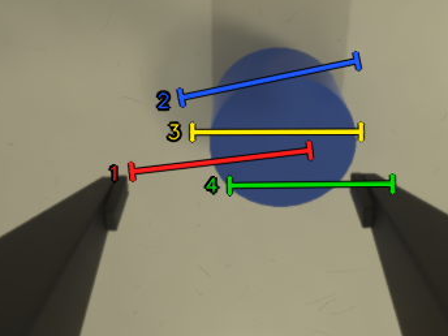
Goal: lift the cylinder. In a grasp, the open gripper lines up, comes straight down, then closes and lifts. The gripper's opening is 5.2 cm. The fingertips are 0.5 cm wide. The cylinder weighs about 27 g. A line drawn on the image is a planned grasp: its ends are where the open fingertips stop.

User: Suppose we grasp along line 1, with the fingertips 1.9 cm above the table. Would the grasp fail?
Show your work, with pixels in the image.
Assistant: Open fingertips: [131, 171] and [309, 150]
Way in: a finger hits the cylinder at [319, 162].
Answer: Yes
